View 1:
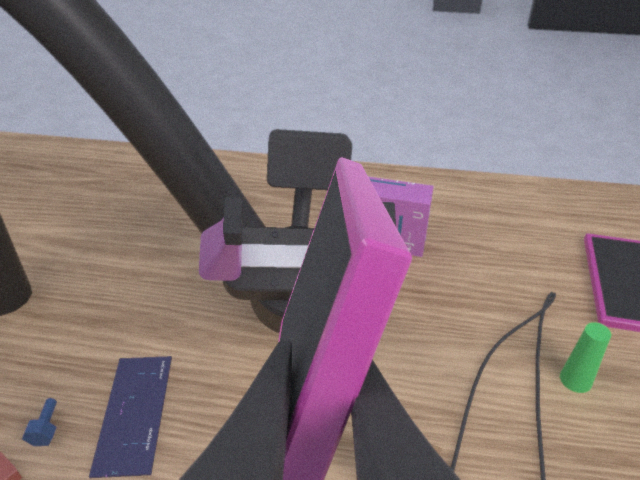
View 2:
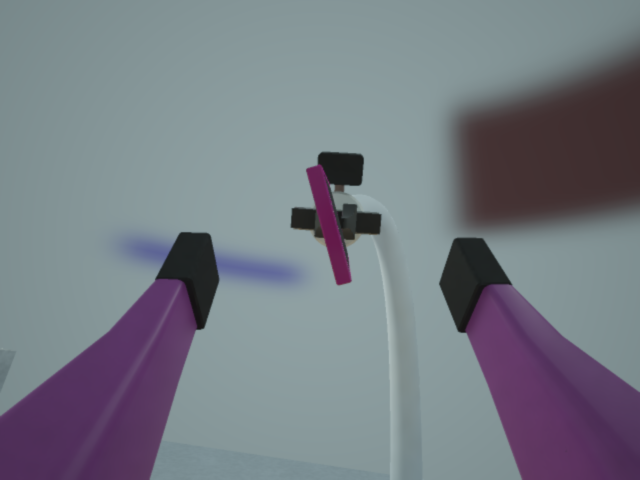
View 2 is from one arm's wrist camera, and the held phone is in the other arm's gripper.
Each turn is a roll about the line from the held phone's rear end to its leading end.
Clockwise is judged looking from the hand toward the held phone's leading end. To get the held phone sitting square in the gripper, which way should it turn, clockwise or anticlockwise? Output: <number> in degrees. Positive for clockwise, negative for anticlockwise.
-19
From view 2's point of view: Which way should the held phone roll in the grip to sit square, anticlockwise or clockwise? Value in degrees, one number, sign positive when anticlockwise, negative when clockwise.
-19
